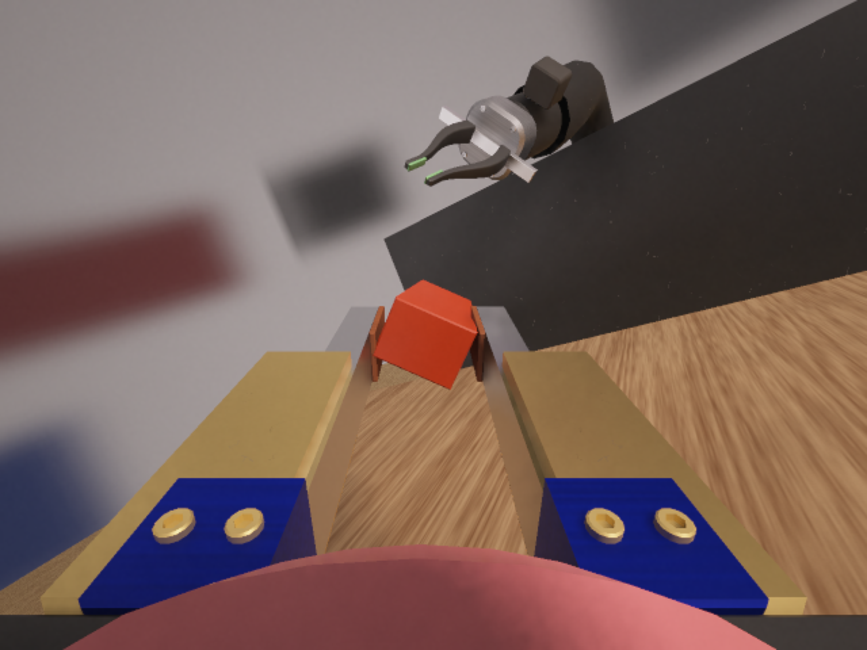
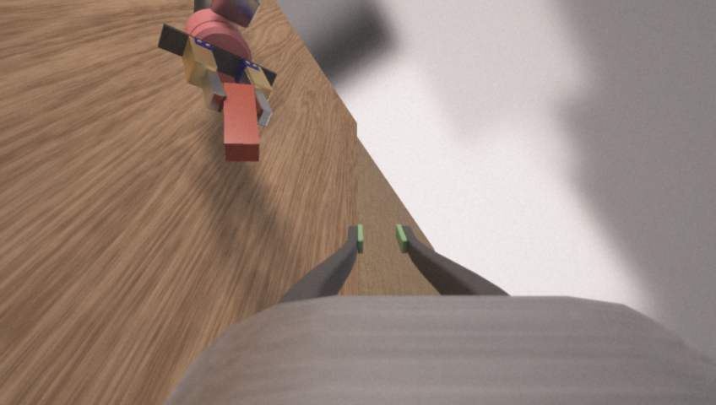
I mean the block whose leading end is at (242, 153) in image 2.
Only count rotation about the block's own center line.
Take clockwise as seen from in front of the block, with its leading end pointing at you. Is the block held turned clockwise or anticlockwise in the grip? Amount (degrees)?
anticlockwise, 23.2 degrees
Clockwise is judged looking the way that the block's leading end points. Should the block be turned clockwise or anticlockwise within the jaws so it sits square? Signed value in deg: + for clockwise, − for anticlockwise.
-23.2
